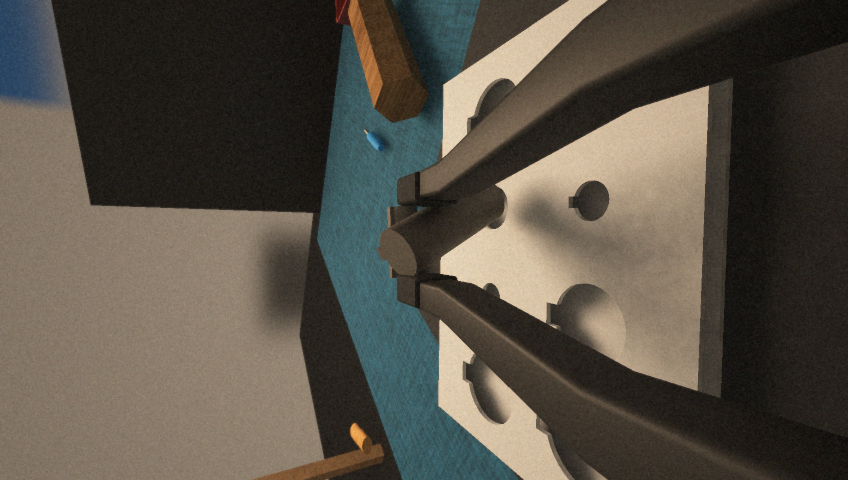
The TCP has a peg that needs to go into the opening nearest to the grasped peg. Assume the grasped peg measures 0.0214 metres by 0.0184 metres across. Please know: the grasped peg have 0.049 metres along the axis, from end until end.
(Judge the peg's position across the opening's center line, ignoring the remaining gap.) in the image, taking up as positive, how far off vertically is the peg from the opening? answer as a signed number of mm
+3.3 mm
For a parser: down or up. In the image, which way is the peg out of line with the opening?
up
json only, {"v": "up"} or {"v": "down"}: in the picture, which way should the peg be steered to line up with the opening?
{"v": "down"}
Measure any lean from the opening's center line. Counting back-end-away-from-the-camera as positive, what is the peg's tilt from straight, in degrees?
-14 degrees
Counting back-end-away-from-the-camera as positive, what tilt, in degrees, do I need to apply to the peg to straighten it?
14 degrees
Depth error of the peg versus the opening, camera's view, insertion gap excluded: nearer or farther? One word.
nearer
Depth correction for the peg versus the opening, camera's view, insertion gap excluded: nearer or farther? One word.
farther
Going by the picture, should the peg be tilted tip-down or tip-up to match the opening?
tip-down
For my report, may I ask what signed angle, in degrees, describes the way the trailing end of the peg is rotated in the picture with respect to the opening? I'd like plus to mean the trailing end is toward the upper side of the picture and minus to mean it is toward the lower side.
-24°
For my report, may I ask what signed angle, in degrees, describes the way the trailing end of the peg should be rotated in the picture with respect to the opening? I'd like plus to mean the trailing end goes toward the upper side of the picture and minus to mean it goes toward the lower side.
+24°
